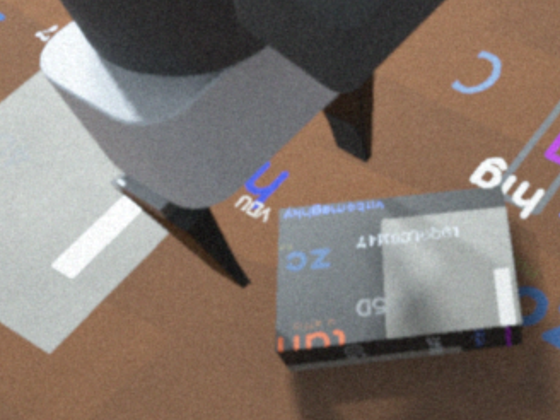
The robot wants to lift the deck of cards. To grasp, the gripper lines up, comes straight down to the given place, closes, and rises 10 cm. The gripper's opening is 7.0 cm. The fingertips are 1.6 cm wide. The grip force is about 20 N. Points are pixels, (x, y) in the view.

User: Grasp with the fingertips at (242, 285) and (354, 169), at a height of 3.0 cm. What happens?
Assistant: The fingers miss it, and close on air.
